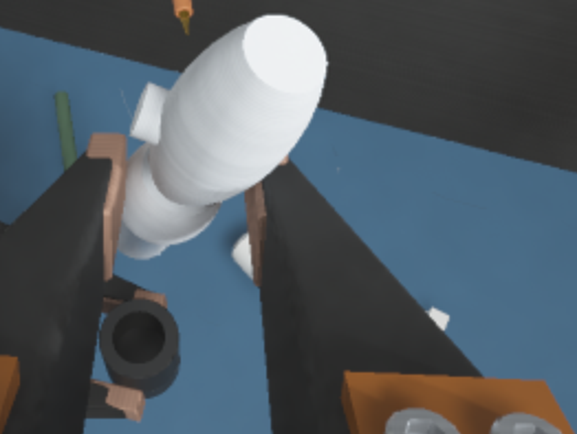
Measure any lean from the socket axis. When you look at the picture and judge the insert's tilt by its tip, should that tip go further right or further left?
The tip should go further right.
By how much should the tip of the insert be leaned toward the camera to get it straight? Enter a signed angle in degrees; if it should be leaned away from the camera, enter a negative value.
10°
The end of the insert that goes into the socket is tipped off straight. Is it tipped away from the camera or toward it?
away
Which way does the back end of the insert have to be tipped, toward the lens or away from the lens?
Away from the lens
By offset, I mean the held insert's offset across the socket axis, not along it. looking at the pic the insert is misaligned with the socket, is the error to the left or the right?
to the right
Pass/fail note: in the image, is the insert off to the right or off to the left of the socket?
Off to the right
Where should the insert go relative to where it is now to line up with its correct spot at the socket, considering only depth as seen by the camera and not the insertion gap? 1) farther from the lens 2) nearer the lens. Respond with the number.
2
